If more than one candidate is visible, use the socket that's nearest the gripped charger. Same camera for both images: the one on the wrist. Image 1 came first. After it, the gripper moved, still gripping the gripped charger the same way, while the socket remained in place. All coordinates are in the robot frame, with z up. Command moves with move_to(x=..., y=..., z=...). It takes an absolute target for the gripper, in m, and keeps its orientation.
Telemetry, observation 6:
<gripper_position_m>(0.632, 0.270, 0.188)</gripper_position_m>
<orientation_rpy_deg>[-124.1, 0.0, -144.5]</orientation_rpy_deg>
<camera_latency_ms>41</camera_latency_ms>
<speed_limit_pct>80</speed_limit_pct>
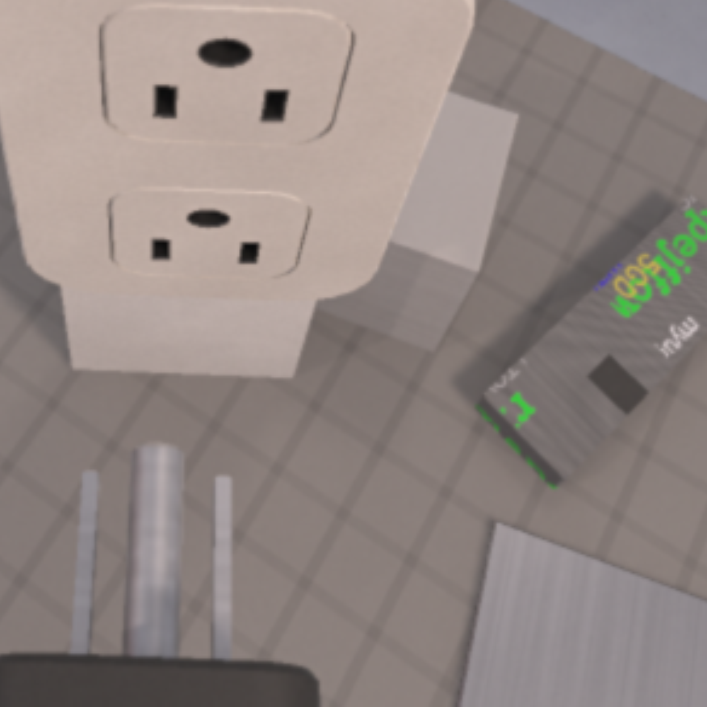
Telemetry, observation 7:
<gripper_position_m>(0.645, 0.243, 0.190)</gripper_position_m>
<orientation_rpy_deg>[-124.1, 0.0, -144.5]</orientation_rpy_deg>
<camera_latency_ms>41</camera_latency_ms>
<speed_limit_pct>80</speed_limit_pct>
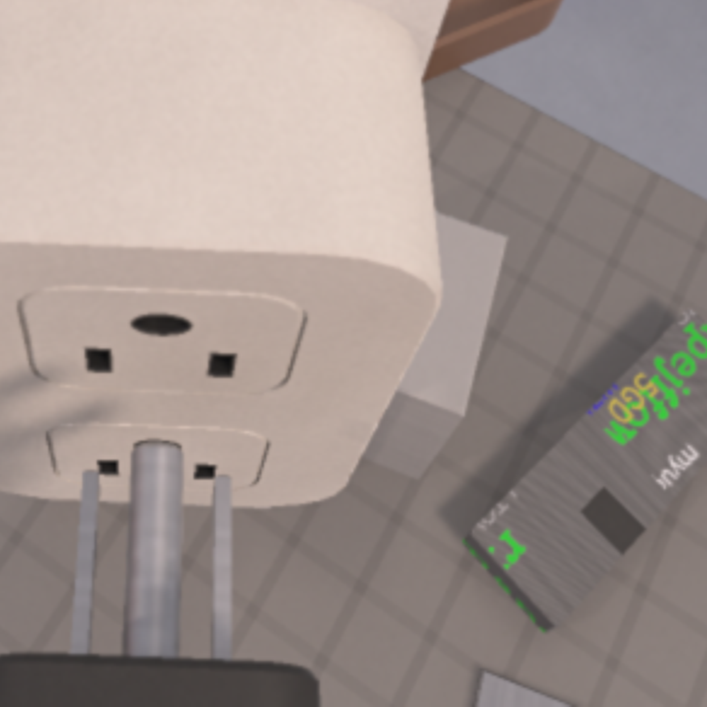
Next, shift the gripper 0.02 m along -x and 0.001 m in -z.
move_to(x=0.625, y=0.243, z=0.189)
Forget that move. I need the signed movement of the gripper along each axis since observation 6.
(0.013, -0.027, 0.002)
